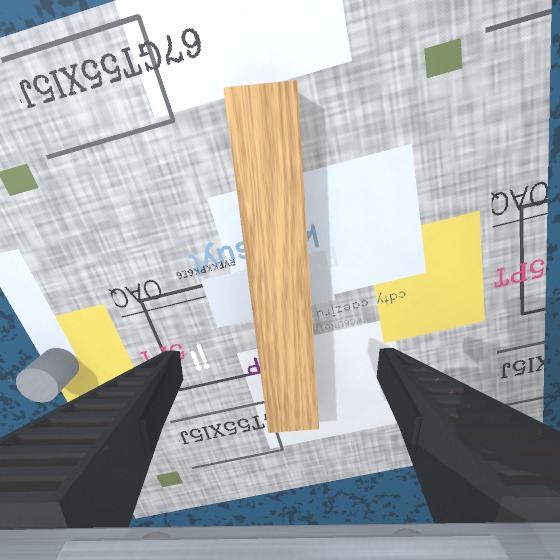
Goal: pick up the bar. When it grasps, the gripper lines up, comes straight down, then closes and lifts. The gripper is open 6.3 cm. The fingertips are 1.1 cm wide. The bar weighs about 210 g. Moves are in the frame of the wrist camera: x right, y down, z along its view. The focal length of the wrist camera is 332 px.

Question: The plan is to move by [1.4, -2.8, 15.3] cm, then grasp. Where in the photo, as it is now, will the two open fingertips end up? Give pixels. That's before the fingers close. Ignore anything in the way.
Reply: [257, 279] and [337, 278]

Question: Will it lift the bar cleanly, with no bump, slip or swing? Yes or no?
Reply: No
